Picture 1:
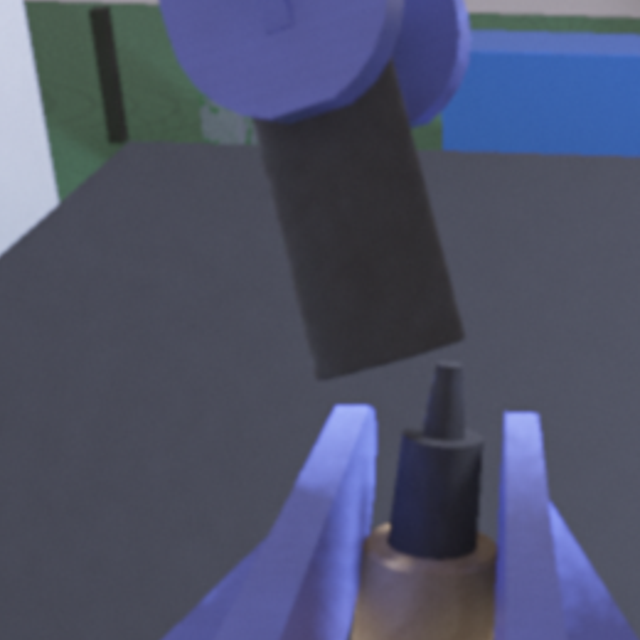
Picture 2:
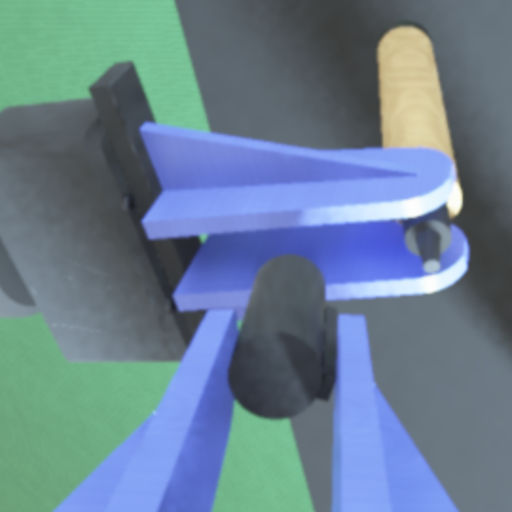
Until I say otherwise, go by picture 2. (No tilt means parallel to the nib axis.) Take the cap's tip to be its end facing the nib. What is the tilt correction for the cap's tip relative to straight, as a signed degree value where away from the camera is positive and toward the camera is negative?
-21°

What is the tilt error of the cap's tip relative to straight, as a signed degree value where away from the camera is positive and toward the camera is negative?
+21°

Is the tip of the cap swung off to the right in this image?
No.

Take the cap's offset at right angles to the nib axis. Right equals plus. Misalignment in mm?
-32 mm

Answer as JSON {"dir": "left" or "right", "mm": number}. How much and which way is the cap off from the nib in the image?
{"dir": "left", "mm": 32}

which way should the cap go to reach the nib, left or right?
right

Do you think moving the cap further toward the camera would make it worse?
No
